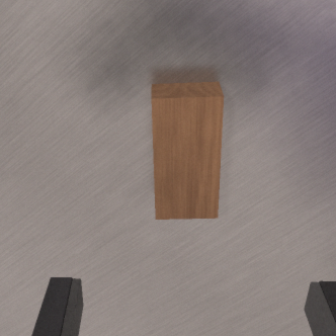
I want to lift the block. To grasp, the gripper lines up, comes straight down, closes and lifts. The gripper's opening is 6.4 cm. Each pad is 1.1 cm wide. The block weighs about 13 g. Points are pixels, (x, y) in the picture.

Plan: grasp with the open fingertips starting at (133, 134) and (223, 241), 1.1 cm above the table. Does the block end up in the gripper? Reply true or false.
false
